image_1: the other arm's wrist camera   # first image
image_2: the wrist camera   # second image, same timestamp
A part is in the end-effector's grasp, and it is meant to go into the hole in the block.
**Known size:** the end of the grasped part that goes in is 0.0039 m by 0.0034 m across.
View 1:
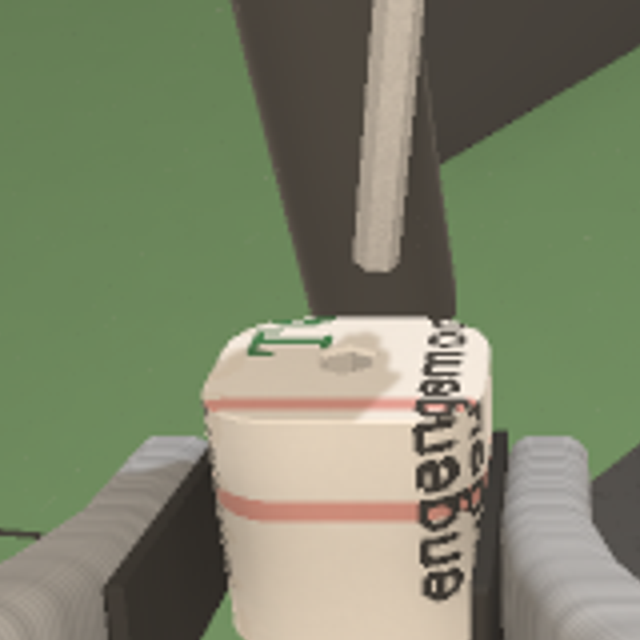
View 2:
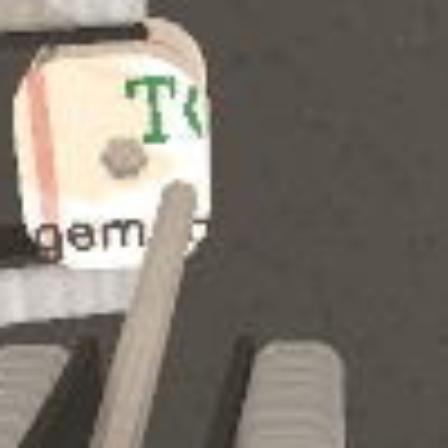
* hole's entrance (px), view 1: (346, 359)
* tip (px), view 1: (375, 263)
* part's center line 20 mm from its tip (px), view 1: (395, 36)
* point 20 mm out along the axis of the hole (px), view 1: (326, 126)
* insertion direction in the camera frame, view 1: [0.00, 0.87, 0.49]
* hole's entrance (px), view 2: (124, 160)
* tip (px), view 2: (181, 194)
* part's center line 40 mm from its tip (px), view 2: (125, 408)
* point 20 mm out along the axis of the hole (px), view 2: (112, 216)
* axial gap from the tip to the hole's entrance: 6.3 mm
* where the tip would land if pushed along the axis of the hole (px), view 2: (182, 177)
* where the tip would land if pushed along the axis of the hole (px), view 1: (380, 330)
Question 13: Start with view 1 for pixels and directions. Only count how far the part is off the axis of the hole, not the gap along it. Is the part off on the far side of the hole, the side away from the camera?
Yes
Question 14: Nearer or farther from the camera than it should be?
farther
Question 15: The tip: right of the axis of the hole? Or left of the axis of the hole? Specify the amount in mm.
right, 3.1 mm
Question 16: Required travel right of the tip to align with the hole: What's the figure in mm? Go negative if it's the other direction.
-3.1
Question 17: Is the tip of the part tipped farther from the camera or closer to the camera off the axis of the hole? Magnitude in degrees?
farther, 7 degrees
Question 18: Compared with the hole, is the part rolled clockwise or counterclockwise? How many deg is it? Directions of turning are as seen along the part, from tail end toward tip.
Unclear from this view: probably between 24 degrees clockwise and 5 degrees counterclockwise. I'd look again from closer, or from another side.
